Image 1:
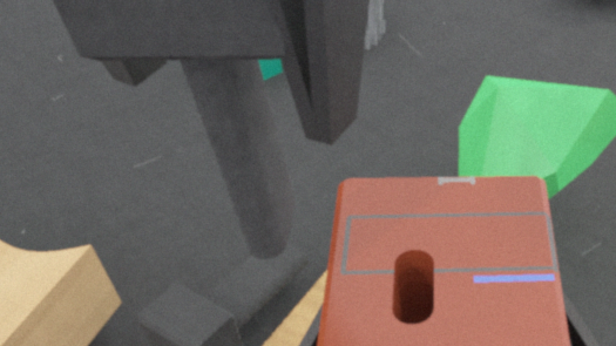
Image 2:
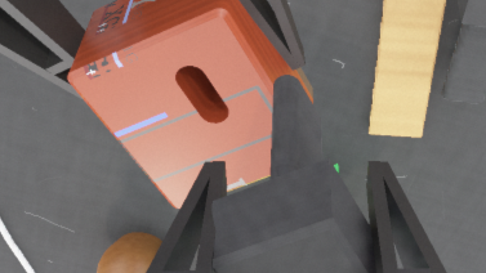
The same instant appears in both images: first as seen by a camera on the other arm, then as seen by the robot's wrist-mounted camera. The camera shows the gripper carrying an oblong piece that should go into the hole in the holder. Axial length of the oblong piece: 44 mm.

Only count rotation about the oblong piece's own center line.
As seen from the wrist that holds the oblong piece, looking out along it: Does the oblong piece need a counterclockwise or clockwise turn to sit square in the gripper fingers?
Clockwise

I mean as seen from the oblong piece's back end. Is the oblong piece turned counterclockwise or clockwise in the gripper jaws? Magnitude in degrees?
26° counterclockwise

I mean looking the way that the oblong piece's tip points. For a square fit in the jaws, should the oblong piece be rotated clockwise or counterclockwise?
Clockwise

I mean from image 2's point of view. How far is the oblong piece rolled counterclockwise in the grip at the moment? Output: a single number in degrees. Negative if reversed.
26
